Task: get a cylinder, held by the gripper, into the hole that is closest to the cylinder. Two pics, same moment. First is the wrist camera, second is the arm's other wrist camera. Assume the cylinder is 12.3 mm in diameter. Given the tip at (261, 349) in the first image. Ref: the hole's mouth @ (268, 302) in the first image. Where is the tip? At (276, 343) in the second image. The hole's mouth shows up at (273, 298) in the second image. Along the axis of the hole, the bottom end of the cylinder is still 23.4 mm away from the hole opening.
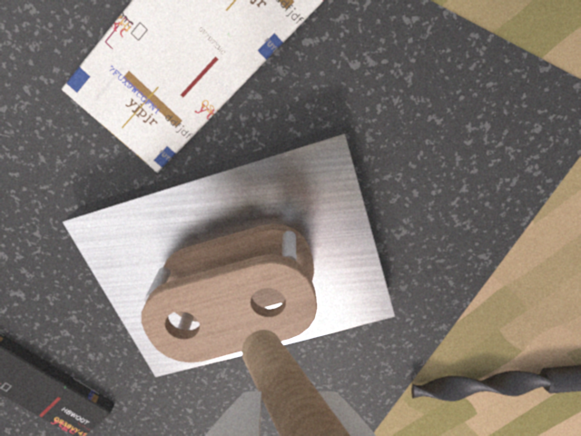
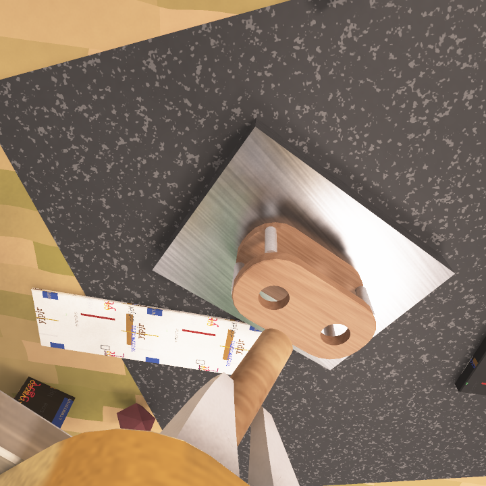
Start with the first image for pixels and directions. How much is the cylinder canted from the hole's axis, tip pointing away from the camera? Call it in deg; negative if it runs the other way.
20
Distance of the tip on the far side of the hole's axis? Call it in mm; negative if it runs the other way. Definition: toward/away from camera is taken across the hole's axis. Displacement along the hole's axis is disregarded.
0
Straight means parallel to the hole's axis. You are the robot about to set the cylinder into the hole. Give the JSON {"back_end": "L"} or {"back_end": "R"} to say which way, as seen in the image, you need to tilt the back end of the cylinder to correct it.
{"back_end": "L"}
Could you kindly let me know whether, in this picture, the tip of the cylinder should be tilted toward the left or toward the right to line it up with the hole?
The tip should be tilted toward the right.
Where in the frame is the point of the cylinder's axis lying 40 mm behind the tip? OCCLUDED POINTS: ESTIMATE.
(305, 422)
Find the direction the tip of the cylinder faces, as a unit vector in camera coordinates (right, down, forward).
[-0.30, -0.12, 0.95]
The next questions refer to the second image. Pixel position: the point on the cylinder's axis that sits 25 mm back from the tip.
(242, 395)
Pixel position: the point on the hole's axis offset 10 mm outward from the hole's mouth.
(274, 315)
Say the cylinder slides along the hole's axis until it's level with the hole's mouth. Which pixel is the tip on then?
(275, 299)
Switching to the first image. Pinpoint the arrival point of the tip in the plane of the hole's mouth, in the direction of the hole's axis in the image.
(265, 302)
